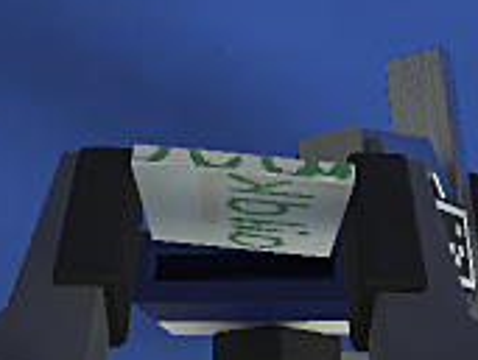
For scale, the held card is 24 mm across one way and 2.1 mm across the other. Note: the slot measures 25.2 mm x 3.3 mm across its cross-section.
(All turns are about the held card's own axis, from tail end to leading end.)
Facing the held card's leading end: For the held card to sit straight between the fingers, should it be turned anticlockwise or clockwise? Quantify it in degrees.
Clockwise, 4 degrees

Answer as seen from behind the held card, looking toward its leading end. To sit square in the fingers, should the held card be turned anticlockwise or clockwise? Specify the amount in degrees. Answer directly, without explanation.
Anticlockwise, 4 degrees

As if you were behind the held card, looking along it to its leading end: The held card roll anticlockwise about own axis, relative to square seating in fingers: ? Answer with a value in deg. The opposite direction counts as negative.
-4

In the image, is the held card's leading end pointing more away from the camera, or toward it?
Away
